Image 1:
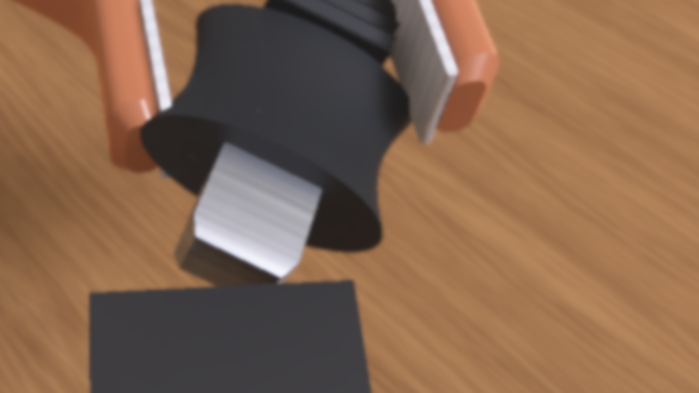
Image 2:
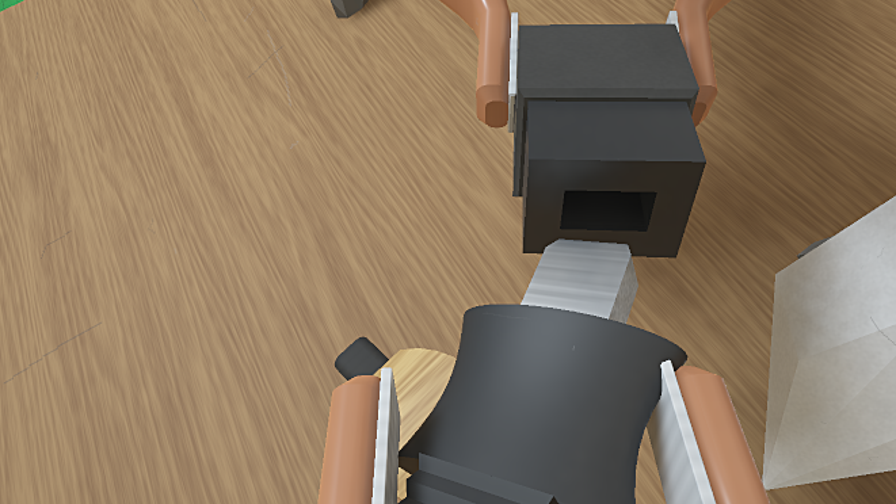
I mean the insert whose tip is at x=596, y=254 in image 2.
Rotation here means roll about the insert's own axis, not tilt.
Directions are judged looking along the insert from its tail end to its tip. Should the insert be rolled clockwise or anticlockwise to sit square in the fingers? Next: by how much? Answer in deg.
Clockwise, 21 degrees
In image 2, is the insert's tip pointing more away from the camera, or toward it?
Away
